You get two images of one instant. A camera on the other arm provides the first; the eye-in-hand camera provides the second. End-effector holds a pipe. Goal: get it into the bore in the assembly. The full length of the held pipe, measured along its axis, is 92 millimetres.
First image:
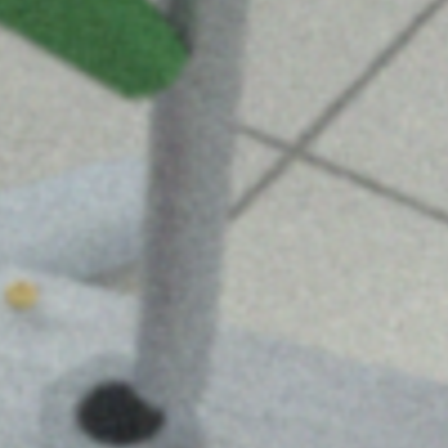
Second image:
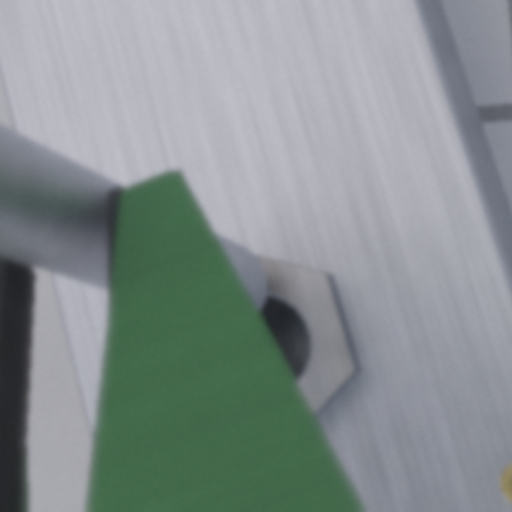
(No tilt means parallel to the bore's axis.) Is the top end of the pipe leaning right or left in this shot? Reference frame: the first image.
Right.
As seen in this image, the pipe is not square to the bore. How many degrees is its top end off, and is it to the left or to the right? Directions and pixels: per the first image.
4.3 degrees, to the right
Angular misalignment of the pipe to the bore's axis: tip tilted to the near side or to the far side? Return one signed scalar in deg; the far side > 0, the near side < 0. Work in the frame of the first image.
1.6
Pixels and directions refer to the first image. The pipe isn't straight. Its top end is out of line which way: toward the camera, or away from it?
toward
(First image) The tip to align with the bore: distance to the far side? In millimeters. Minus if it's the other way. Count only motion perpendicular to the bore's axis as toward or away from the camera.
2.1
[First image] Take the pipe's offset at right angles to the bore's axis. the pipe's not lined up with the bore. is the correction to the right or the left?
to the left
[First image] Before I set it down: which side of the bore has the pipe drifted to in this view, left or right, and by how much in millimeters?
Right, 5.8 millimeters
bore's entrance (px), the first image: (120, 412)
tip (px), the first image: (171, 381)
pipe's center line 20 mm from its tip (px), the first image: (182, 251)
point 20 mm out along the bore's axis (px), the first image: (114, 284)
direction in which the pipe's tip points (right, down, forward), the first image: [-0.13, 0.59, 0.79]
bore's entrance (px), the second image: (261, 344)
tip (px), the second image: (226, 285)
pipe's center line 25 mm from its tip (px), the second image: (155, 255)
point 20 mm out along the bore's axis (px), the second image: (216, 343)
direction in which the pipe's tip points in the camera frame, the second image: [0.33, 0.31, 0.89]
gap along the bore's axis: 7.1 mm
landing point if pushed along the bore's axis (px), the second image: (241, 287)
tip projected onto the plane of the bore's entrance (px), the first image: (172, 424)
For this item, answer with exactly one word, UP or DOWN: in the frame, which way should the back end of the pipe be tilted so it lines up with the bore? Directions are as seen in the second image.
DOWN
